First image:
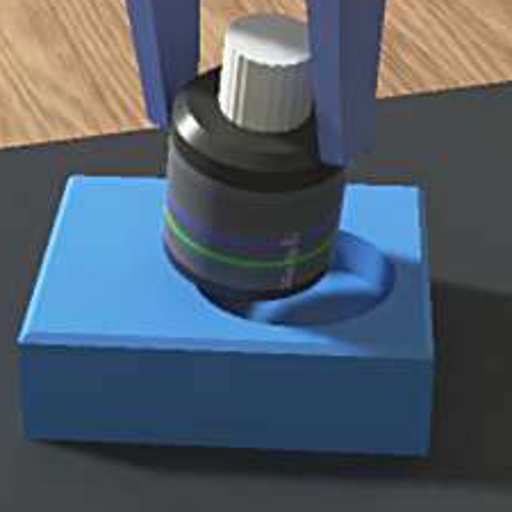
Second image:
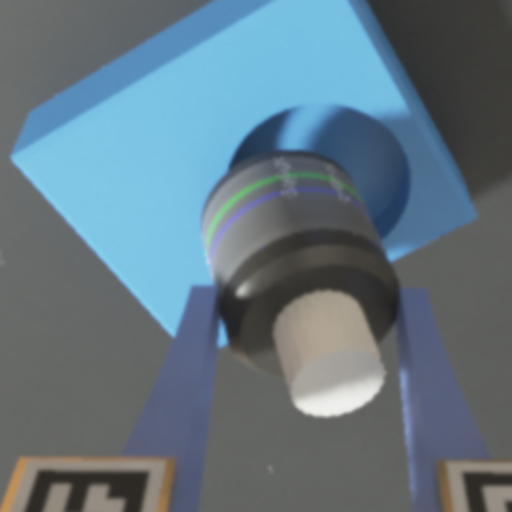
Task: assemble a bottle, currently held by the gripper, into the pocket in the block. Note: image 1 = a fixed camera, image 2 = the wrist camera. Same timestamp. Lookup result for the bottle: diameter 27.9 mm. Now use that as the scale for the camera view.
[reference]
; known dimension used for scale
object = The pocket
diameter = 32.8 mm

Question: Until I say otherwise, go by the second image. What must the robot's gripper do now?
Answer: Tilt the bottle's back end 9° left and 7° to the near side, pivoting on its leading end. Shift the bottle 7 mm right and 2 mm to the near side. Then slide it straight in.
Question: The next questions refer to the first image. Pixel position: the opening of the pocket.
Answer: [293, 272]
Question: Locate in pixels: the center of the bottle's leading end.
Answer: [247, 252]
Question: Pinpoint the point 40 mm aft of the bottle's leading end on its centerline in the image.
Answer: [272, 44]
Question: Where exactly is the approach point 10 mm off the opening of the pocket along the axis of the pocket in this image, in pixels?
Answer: [295, 217]
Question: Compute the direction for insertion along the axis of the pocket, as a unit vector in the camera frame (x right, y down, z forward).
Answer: [0.01, 0.89, 0.46]
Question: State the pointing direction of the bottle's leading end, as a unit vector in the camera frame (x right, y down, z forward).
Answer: [-0.07, 0.79, 0.61]
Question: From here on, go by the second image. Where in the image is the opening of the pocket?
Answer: [318, 188]
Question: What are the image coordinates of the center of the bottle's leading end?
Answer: [278, 210]
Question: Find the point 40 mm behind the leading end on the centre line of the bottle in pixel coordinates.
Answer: [336, 377]
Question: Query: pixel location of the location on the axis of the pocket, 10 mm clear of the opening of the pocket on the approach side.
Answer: [323, 219]
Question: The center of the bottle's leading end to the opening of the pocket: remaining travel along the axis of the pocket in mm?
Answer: 3 mm
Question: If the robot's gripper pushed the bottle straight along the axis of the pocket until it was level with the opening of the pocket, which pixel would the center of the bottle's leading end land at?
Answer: [277, 202]
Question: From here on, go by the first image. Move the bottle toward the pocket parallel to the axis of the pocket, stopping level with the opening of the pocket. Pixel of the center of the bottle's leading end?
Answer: [247, 266]
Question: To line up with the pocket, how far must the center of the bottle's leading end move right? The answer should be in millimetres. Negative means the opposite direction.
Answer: +8
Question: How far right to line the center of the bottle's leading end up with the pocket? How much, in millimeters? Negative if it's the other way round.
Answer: +8
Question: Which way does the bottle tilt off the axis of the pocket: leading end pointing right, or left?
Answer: Left
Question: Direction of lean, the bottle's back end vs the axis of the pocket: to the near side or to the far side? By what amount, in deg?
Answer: Near side, 10°
